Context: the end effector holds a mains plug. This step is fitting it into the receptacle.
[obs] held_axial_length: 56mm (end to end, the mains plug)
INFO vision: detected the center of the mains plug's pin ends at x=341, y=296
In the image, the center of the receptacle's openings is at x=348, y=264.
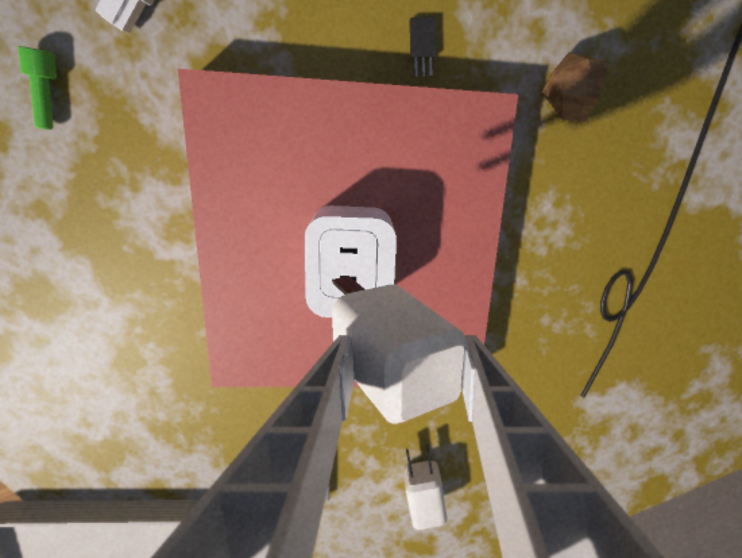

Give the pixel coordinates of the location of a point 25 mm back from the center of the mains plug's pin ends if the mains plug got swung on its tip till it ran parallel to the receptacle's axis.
x=336, y=327
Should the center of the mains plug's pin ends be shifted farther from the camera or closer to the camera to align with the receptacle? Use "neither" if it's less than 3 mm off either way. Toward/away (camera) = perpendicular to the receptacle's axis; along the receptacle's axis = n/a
neither
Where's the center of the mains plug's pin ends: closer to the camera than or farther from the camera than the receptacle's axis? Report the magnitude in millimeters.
1.0 mm closer
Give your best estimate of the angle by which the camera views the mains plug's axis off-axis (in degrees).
33.6
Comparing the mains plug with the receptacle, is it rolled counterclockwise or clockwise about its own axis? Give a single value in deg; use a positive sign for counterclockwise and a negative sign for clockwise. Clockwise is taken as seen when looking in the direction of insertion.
+3.4
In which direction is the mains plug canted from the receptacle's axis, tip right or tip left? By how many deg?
26.5° left
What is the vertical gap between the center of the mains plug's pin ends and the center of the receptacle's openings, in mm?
40.0
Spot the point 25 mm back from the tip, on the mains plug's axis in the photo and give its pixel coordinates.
x=374, y=327
